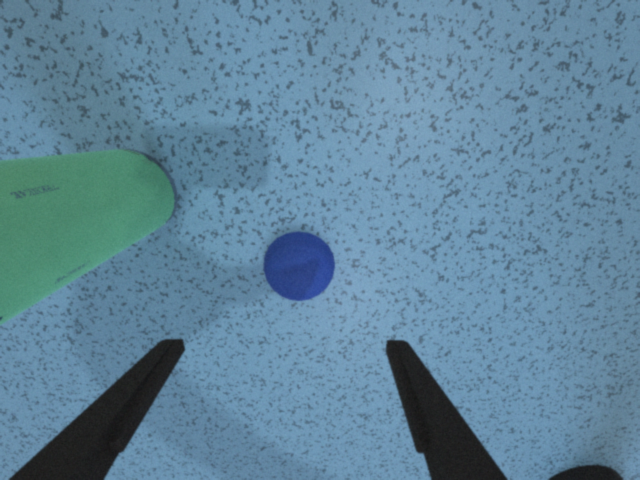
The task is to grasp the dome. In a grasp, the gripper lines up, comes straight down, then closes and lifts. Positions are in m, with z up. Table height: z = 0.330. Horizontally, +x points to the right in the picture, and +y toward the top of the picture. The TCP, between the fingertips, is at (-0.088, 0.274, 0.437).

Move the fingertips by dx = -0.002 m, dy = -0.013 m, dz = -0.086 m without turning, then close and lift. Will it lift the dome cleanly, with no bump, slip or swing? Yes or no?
No

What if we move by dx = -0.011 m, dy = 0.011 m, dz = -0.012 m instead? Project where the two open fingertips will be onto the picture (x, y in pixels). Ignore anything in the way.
(164, 293) and (350, 295)

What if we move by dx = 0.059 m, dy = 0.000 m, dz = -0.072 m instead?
(344, 251) and (458, 252)

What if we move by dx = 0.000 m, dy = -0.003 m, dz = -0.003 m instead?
(190, 345) and (383, 346)

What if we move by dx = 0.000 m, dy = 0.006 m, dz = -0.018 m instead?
(203, 296) and (376, 297)
